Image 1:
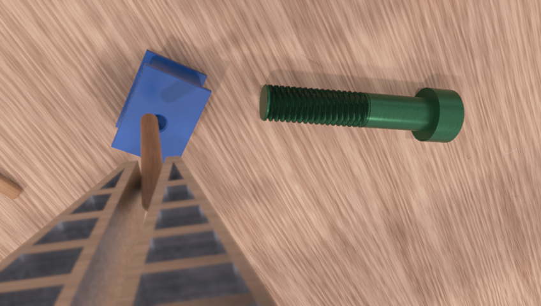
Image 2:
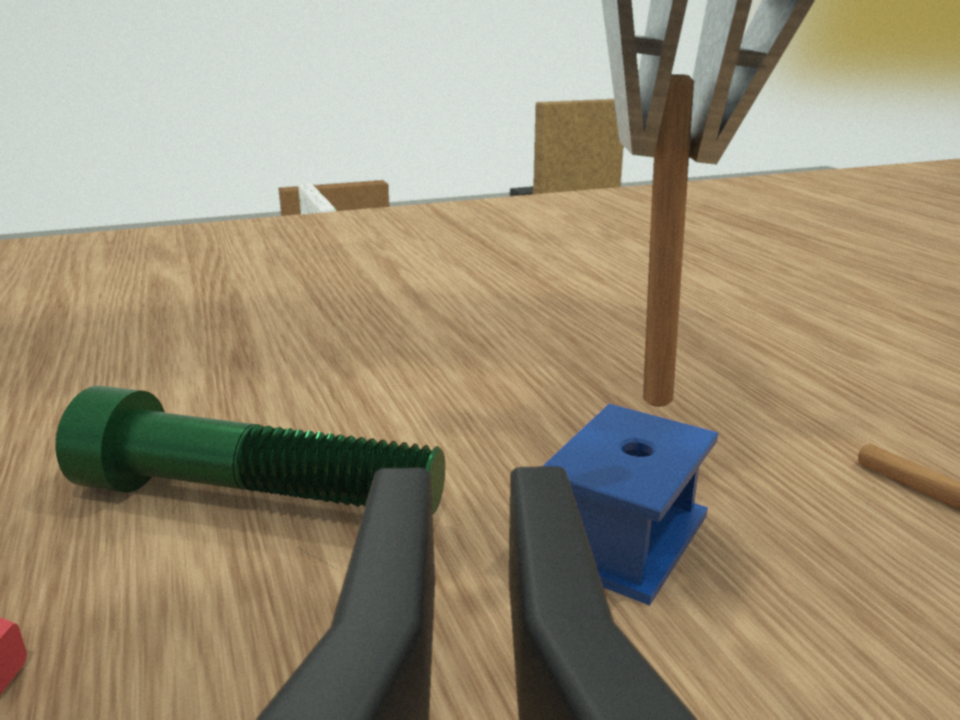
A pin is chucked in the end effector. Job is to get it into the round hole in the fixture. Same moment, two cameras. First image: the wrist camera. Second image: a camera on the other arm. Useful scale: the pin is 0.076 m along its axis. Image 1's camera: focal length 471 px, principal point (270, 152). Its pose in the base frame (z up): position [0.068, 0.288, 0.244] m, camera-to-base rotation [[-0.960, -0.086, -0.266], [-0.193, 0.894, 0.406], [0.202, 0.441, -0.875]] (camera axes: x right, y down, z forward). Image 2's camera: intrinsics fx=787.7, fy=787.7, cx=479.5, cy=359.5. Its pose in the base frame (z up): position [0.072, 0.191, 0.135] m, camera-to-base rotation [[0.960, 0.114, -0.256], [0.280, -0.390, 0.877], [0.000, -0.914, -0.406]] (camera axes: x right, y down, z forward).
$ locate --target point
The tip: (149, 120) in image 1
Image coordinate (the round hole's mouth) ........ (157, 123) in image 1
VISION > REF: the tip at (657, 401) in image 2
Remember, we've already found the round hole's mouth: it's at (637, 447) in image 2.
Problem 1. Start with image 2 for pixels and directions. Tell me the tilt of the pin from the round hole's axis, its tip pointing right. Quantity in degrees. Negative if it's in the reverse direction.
2.3
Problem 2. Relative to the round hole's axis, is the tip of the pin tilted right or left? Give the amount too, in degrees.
Right, 2.3°
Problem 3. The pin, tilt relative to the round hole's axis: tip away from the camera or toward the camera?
Away
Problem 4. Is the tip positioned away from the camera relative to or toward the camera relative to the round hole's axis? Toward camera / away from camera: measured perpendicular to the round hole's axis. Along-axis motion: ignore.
Toward
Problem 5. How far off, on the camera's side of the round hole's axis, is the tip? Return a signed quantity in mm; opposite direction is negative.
8.8
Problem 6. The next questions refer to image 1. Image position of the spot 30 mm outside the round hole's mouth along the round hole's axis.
(157, 150)
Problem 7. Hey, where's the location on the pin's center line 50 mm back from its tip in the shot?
(152, 167)
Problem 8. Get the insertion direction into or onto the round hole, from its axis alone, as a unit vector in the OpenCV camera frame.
[-0.20, -0.44, 0.87]
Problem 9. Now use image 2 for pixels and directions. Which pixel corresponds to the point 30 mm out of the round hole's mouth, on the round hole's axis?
(647, 343)
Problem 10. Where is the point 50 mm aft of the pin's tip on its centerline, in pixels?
(668, 202)
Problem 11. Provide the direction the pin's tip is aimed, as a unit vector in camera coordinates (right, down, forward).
[0.05, 0.89, 0.45]
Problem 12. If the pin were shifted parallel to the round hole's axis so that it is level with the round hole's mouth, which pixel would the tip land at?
(651, 466)
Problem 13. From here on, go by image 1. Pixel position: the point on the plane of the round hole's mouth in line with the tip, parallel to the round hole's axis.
(150, 105)
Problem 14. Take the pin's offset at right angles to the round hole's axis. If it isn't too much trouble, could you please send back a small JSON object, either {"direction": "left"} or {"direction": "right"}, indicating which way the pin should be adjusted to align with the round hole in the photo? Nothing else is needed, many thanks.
{"direction": "right"}
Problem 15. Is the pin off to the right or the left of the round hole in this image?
The left
